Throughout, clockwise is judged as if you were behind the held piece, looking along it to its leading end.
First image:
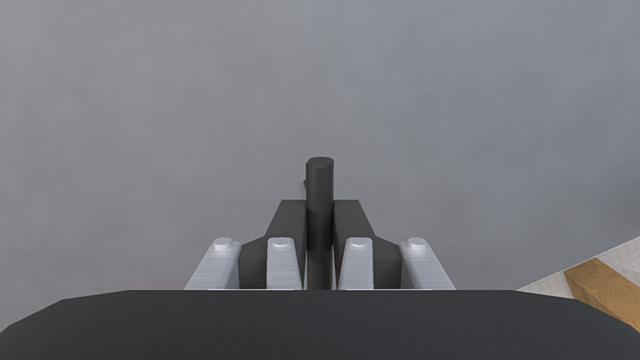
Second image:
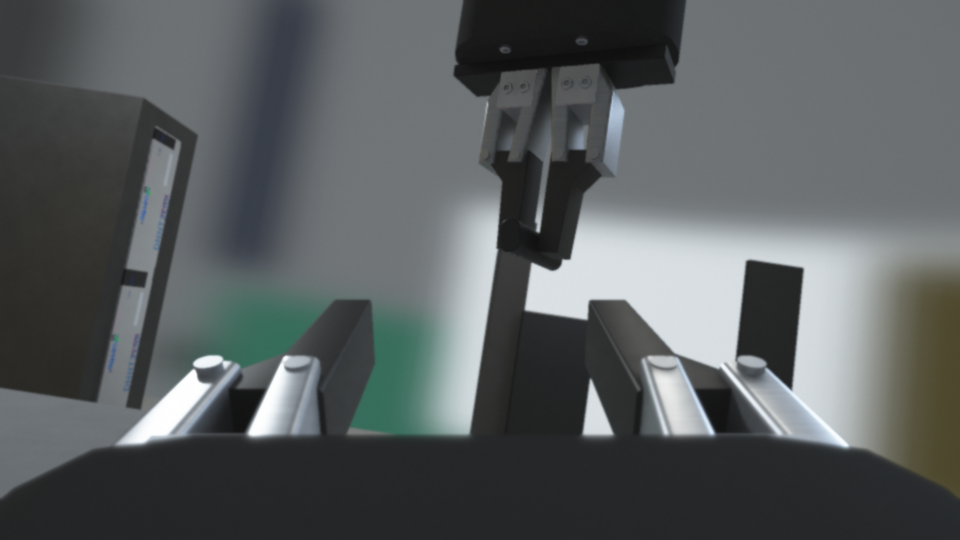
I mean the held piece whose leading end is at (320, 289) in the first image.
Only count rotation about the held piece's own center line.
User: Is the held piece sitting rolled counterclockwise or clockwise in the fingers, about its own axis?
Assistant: clockwise
